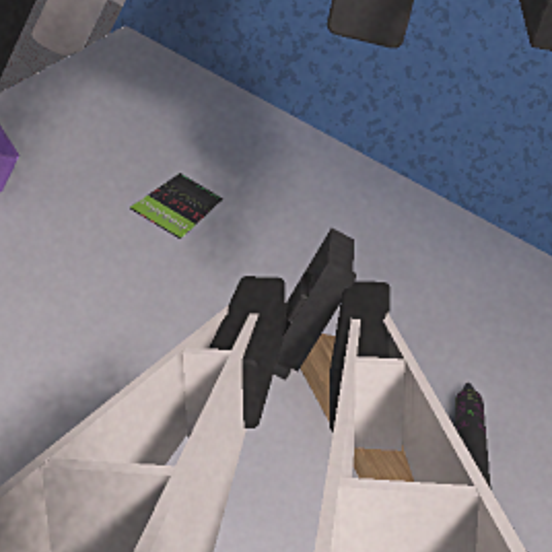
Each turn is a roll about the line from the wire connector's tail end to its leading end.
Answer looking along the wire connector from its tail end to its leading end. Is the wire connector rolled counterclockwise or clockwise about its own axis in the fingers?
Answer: Clockwise
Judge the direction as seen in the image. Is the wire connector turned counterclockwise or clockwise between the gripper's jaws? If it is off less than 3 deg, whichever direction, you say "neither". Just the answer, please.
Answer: Clockwise
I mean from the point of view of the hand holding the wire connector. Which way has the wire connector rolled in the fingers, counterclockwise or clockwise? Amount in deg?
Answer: 29.2 deg clockwise
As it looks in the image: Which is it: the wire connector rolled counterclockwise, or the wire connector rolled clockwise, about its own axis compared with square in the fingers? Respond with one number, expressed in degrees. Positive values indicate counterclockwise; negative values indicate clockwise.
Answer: -29.2
